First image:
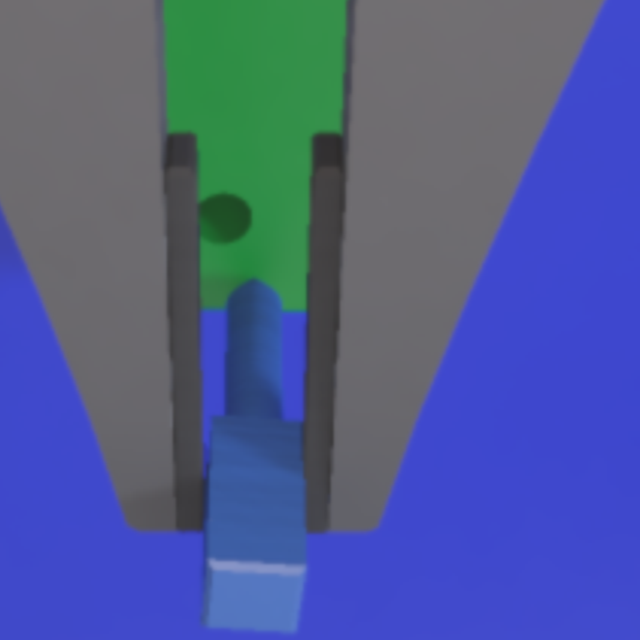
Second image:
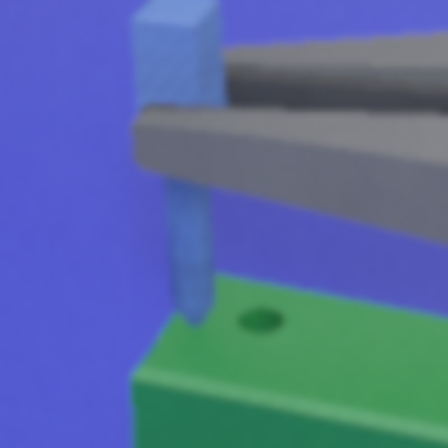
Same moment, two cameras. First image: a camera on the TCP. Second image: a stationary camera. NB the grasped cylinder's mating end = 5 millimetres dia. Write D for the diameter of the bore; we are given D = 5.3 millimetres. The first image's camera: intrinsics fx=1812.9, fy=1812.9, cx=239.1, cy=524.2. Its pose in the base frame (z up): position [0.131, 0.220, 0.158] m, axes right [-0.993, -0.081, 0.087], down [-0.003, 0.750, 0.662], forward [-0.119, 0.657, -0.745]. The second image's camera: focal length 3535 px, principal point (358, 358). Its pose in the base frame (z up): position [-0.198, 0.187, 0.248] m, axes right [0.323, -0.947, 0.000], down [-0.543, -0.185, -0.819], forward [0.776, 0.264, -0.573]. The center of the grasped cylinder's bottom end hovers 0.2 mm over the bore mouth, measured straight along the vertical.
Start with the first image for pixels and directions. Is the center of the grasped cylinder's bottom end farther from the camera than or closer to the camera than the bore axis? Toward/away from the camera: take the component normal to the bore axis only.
farther
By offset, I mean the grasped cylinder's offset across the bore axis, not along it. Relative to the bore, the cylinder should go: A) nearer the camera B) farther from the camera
A
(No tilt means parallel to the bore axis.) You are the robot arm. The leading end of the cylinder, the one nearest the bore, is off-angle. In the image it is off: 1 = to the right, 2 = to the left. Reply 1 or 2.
1
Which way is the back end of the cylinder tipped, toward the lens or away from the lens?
Away from the lens
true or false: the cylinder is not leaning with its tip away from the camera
true
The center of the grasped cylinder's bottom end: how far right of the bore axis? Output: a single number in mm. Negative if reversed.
+1.9
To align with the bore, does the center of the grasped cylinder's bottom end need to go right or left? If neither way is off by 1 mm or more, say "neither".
left
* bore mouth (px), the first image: (222, 219)
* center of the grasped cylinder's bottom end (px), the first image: (254, 284)
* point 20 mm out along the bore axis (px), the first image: (242, 352)
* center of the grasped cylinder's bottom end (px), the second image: (195, 324)
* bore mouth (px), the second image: (261, 320)
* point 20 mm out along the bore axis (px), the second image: (258, 171)
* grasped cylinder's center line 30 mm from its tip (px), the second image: (180, 83)
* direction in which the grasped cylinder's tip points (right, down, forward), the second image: [0.03, 0.88, 0.48]
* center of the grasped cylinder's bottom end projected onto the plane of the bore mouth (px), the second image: (195, 325)
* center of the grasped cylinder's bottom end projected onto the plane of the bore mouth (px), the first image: (253, 283)
